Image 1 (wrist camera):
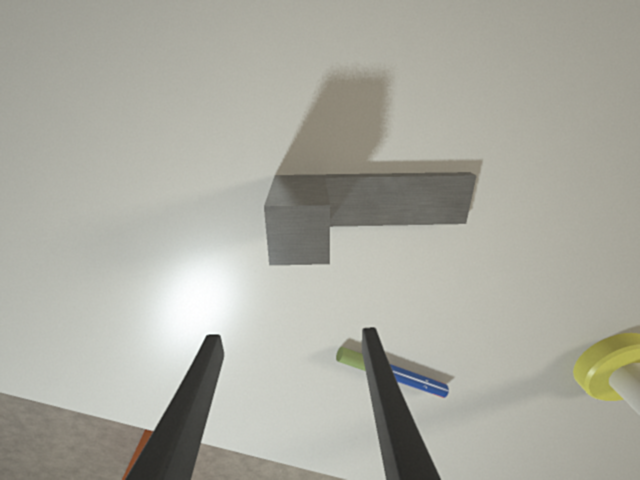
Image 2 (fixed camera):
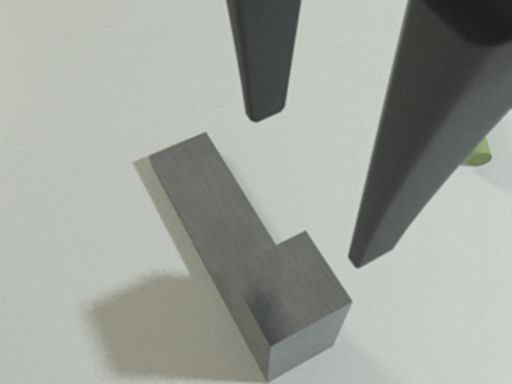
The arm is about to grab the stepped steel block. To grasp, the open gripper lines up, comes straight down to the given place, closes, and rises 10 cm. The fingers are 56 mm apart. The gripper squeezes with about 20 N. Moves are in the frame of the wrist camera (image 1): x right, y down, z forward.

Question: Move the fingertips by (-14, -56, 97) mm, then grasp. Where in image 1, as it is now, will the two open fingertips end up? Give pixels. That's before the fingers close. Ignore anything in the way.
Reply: (244, 219) and (323, 217)

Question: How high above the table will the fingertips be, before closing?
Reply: 51 mm

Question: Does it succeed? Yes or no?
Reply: No

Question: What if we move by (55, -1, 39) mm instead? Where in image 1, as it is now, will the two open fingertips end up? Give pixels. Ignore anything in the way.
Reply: (349, 317) and (455, 313)

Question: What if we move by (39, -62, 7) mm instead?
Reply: (320, 193) and (451, 189)

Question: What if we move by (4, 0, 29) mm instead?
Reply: (248, 325) and (362, 320)

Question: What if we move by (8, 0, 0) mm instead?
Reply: (242, 344) and (381, 338)

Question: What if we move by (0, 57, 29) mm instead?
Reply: (240, 439) and (354, 434)

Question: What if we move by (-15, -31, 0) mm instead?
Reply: (186, 266) and (325, 261)
